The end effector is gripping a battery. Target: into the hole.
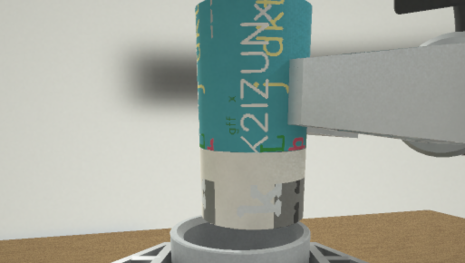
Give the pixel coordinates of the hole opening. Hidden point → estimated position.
(240, 228)
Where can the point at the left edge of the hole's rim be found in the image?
(183, 228)
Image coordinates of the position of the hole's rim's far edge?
(241, 213)
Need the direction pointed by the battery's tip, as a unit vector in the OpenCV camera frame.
[0.00, 0.96, 0.28]
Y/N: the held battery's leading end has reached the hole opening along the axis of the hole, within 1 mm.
No
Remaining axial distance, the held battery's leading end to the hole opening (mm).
2.9 mm
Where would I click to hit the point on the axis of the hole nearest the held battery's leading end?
(240, 219)
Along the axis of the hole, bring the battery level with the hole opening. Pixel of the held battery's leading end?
(252, 223)
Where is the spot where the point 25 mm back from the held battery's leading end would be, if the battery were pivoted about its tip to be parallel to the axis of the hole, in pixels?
(253, 137)
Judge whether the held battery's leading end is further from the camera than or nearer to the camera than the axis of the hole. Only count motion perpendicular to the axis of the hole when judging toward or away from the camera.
Further
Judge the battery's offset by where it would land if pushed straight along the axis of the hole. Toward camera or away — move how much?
5.5 mm toward the camera.
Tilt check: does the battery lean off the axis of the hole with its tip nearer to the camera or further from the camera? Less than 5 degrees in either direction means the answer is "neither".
neither
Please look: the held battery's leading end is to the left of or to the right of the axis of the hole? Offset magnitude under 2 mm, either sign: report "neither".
Right
